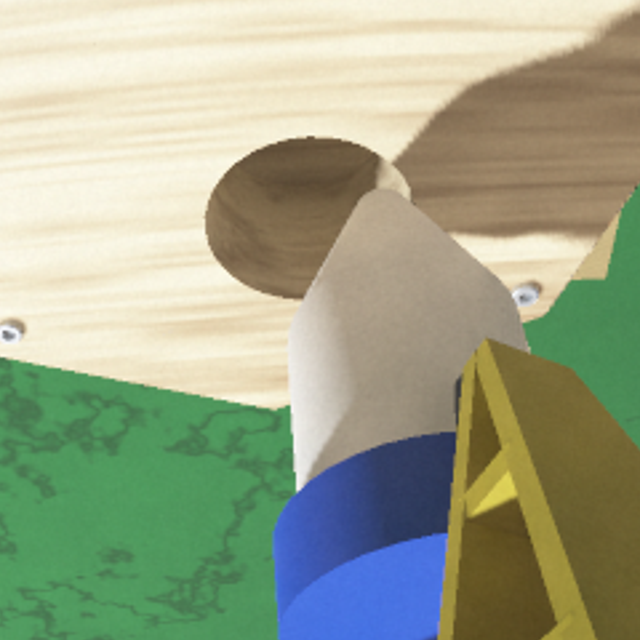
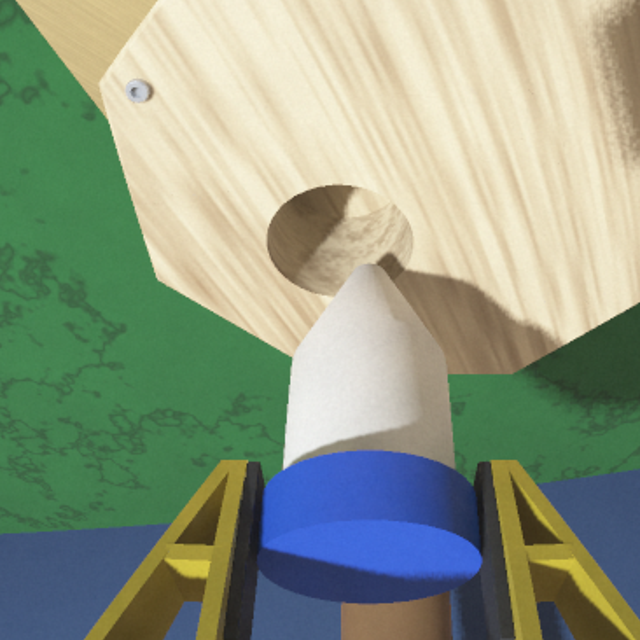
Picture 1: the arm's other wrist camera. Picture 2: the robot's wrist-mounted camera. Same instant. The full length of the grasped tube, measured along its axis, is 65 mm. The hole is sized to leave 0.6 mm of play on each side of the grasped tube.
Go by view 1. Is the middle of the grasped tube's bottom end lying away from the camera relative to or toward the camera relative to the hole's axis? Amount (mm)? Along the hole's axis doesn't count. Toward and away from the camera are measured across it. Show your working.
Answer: View 1: tip at [381, 208], hole at [310, 223]
View 2: tip at [369, 276], hole at [339, 244]
Let g be the gap along the axis, d the offset away from view 1's camera, and s the offset to the right in view 1
s ≈ 10.4 mm
In view 1 it looks -1.3 mm out along the axis: 0.64 g + 0.77 d - 0.04 s = -1.3
In view 2 it looks 6.5 mm across the axis (right is positive): -0.84 d + 0.54 s = 6.5
Solving: g = -0.1 mm, d = -1.1 mm
Answer: toward, 1.1 mm
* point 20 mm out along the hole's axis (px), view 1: [318, 322]
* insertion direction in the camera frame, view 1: [-0.13, -0.75, 0.65]
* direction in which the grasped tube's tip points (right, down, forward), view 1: [-0.13, -0.75, 0.65]
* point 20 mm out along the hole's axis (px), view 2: [336, 315]
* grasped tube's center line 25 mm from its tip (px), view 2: [369, 366]
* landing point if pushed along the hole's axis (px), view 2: [369, 275]
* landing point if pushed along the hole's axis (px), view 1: [381, 207]
